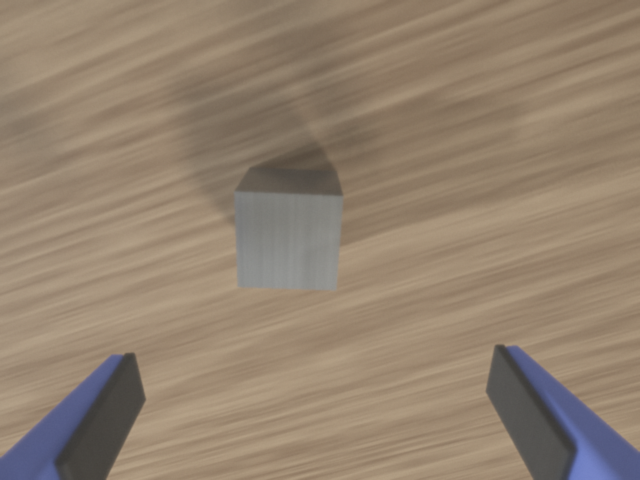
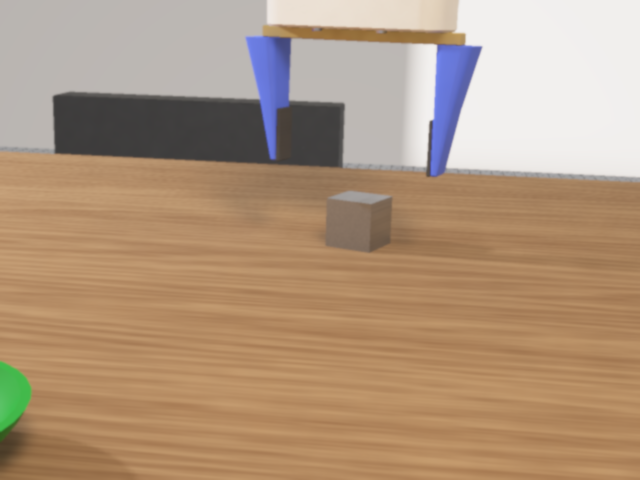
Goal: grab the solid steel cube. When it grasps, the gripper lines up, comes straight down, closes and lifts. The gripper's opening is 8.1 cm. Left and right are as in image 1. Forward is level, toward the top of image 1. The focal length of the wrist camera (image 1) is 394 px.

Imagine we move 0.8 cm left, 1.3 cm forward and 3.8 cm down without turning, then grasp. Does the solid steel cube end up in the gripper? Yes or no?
Yes

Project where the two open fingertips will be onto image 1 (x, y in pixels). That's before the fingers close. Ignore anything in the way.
(154, 256) and (418, 251)

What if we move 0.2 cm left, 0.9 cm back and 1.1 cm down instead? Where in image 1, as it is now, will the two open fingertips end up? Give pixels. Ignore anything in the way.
(157, 374) and (460, 367)
